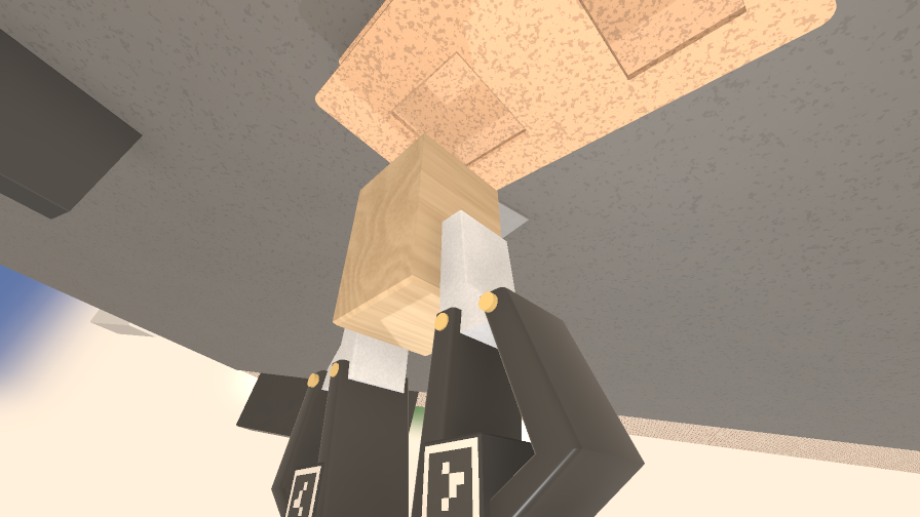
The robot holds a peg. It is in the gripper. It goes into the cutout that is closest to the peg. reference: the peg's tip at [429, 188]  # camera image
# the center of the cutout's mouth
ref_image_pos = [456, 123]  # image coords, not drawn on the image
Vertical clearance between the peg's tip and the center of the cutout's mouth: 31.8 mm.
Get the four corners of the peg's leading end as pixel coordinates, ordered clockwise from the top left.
[364, 188], [424, 134], [493, 189], [432, 229]
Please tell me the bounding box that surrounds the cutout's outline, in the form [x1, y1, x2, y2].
[389, 54, 526, 173]
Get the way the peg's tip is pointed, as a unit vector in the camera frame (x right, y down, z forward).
[0.00, -0.82, 0.58]
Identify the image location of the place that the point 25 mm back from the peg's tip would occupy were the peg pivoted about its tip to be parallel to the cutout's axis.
[414, 235]
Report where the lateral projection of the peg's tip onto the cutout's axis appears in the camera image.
[441, 174]
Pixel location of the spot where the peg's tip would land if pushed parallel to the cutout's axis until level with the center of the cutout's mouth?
[444, 139]
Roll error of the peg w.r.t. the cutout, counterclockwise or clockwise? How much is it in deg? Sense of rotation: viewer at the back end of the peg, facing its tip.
0°
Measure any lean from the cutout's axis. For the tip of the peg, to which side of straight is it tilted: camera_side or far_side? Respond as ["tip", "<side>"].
["tip", "far_side"]
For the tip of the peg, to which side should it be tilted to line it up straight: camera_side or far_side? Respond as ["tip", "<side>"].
["tip", "camera_side"]
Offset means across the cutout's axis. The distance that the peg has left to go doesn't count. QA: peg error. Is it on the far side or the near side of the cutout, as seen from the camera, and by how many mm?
Far side, 10.7 mm
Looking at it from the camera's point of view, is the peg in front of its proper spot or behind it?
behind
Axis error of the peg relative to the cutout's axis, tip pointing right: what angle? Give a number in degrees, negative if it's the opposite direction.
-10
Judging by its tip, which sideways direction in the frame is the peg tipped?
Left
